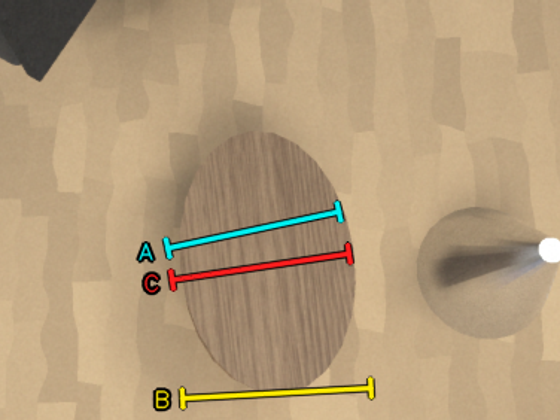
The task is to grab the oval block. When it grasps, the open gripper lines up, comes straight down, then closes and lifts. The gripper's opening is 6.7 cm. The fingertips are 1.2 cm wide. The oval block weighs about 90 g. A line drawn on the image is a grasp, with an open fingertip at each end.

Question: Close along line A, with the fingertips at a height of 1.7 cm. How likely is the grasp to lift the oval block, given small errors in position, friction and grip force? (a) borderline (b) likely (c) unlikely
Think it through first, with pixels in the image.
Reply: Open fingertips: [167, 248] and [338, 211]
Way in: clear.
The fingers overlap it by 1.7 cm from their tips.
Width at the pads: 5.9 cm
Once gripped, the pads press on it about 5° from head-on.
Weight: about 90 g
Center of mass: [261, 265], 1.4 cm horizontally from the middle of where it's gripped
The pads can hold that.
Answer: b
